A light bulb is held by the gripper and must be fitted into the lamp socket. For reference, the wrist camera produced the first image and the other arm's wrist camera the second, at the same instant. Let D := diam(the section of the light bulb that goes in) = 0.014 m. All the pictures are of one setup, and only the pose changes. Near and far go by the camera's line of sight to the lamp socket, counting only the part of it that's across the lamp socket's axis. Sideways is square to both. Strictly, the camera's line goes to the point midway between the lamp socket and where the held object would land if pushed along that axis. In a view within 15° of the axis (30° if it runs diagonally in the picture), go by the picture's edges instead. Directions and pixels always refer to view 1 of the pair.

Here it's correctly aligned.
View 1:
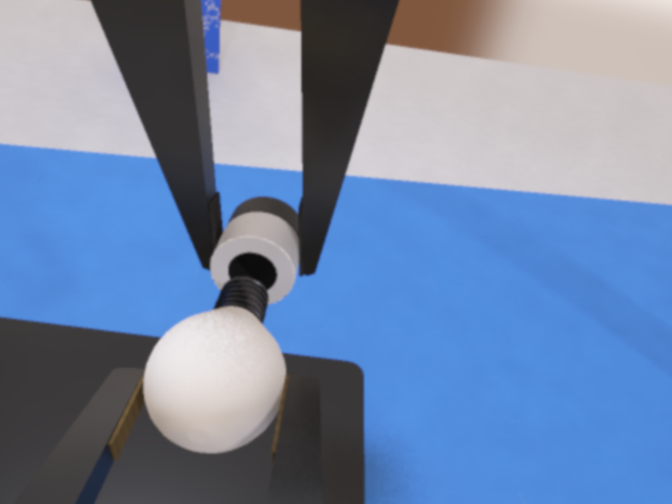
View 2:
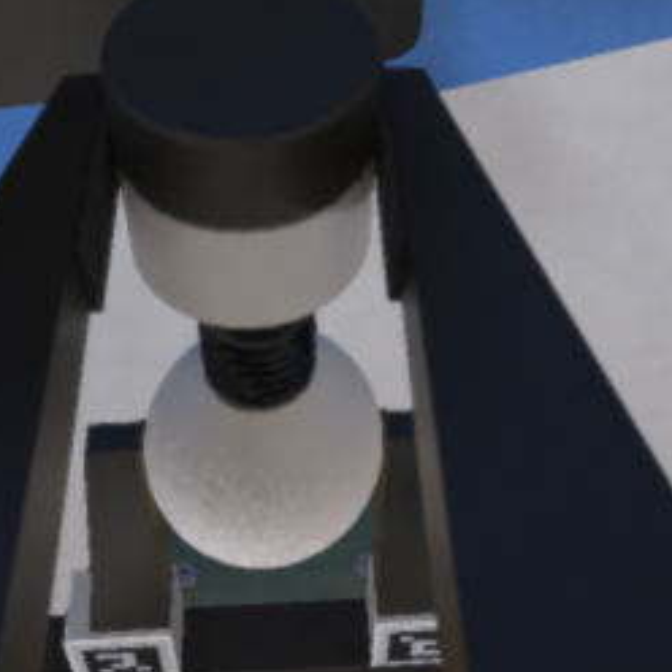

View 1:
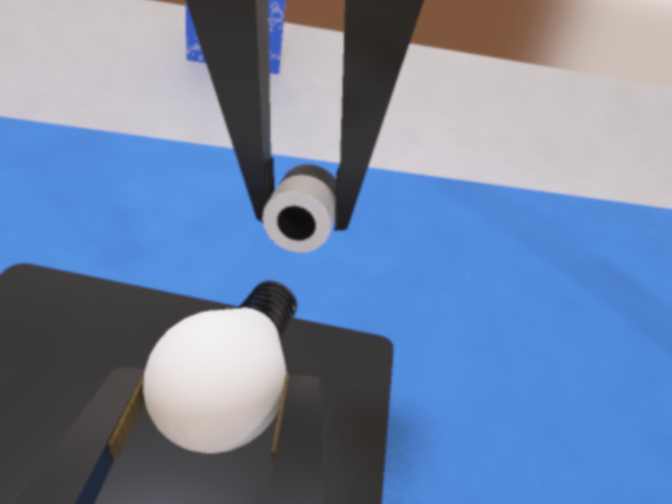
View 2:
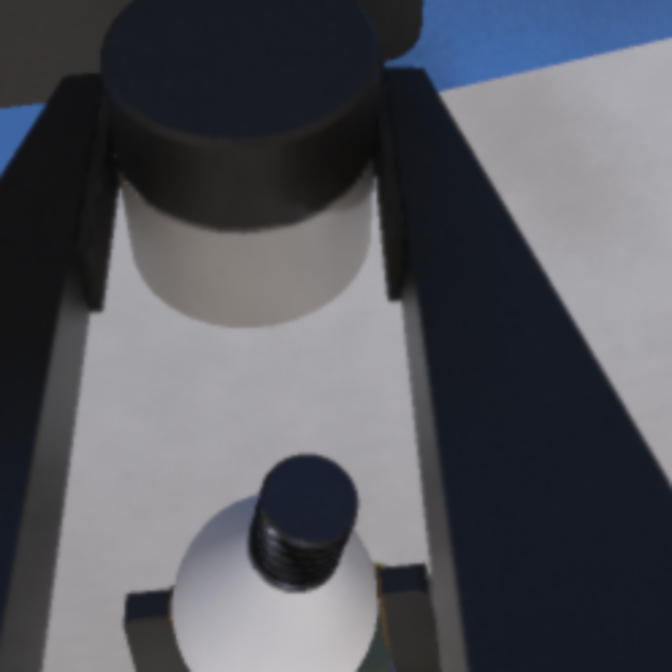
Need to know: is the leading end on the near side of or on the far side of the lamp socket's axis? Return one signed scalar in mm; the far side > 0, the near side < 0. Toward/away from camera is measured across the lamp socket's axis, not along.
-6.1
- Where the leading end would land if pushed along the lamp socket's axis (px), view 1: (312, 215)
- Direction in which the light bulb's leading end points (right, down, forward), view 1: [0.29, -0.49, 0.82]
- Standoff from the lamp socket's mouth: 51.3 mm

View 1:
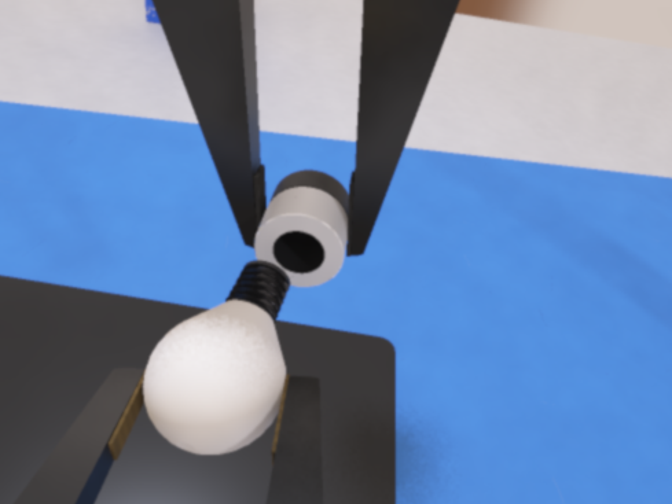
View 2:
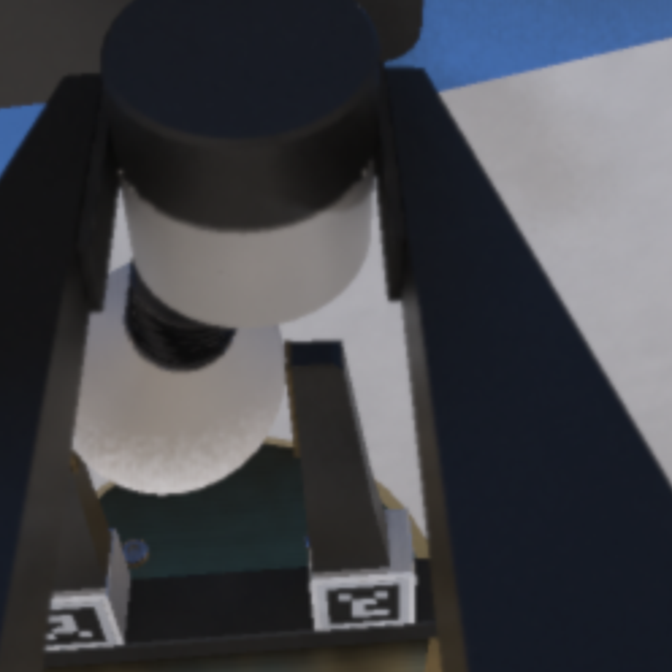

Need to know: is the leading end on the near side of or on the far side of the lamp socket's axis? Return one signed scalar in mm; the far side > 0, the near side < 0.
3.9
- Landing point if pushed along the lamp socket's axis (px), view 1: (273, 256)
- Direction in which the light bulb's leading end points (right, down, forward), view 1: [0.25, -0.72, 0.65]
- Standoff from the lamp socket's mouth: 8.9 mm

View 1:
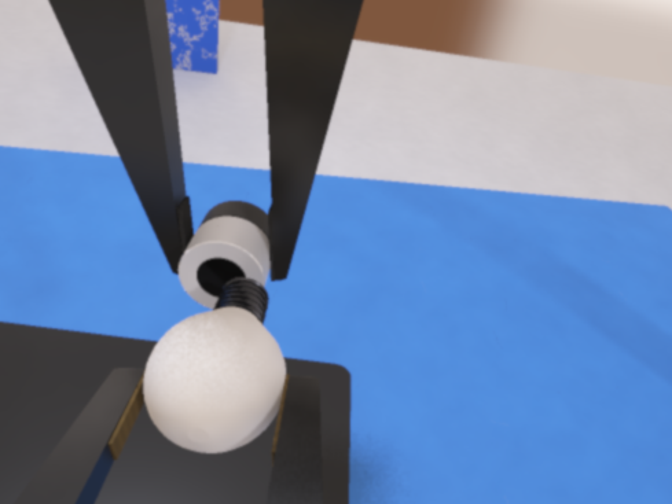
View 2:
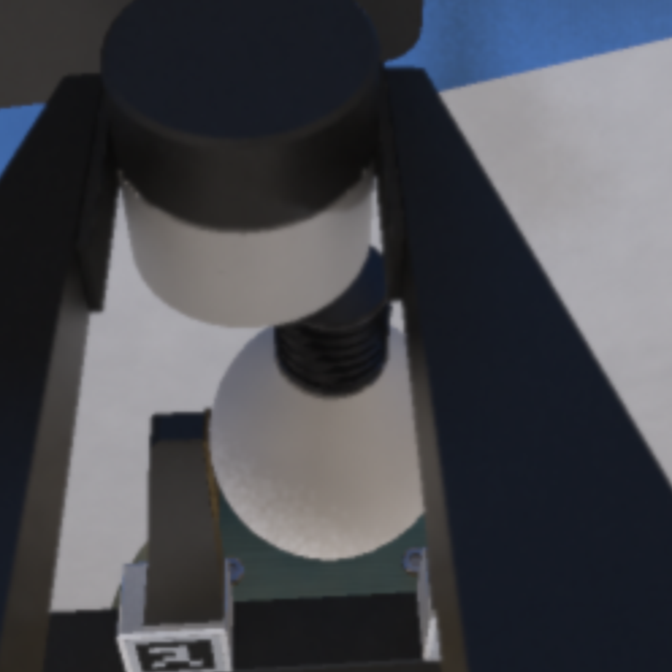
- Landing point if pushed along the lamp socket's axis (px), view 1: (251, 279)
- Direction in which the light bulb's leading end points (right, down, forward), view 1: [0.02, -0.52, 0.86]
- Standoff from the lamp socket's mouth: 8.2 mm

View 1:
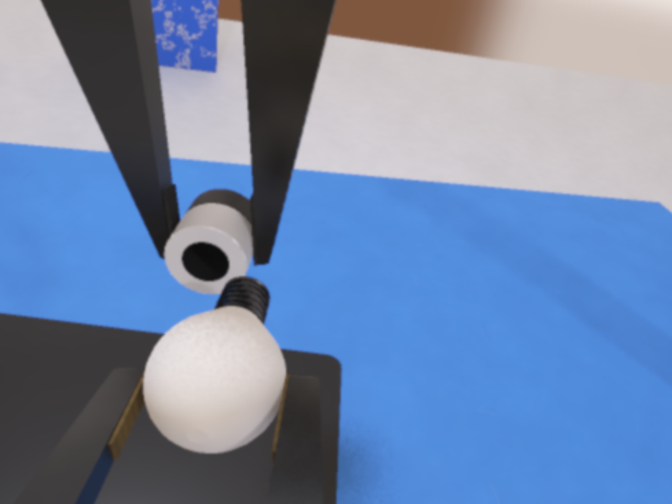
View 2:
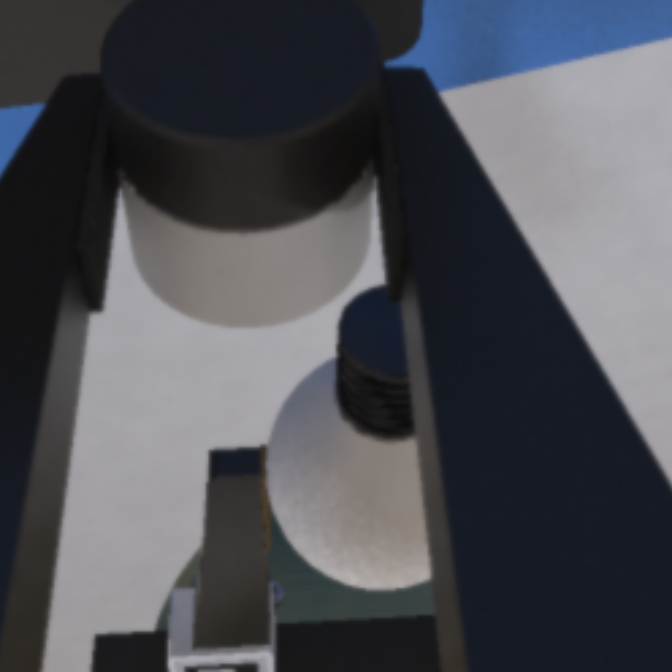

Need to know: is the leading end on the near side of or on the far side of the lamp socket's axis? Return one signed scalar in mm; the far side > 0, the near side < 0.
-7.3
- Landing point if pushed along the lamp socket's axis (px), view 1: (257, 261)
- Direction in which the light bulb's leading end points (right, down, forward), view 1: [0.04, -0.53, 0.85]
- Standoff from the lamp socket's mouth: 17.1 mm
